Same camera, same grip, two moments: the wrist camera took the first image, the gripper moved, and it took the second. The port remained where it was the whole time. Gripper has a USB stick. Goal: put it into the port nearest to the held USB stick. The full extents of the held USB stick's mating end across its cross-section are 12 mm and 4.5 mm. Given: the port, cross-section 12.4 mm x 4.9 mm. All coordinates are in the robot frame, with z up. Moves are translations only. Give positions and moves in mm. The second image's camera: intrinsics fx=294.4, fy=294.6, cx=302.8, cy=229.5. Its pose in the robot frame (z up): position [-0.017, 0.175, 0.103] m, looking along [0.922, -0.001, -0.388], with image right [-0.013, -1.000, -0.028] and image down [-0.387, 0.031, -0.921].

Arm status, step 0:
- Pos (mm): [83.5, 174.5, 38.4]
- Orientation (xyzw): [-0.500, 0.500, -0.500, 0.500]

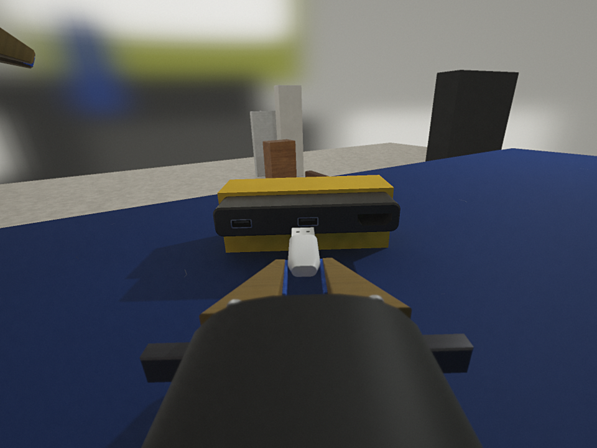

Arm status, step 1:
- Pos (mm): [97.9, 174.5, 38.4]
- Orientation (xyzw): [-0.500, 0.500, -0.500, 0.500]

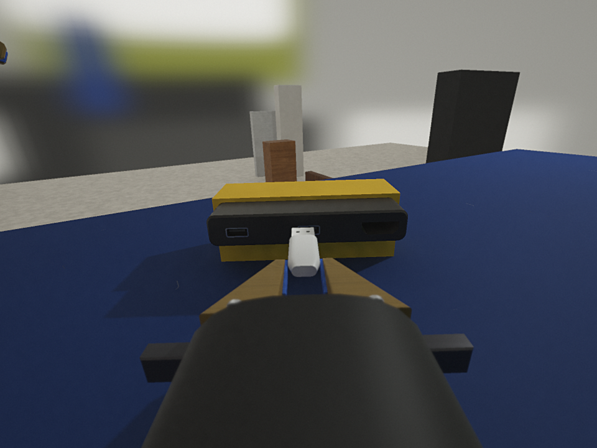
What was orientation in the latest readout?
[-0.500, 0.500, -0.500, 0.500]
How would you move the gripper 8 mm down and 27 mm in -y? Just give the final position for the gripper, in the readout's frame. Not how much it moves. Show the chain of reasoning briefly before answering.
Now at [97.9, 174.5, 38.4]
Move by [0.0, -27.0, -8.0]
x: 97.9 + 0.0 = 97.9
y: 174.5 - 27.0 = 147.5
z: 38.4 - 8.0 = 30.4
Final answer: [97.9, 147.5, 30.4]
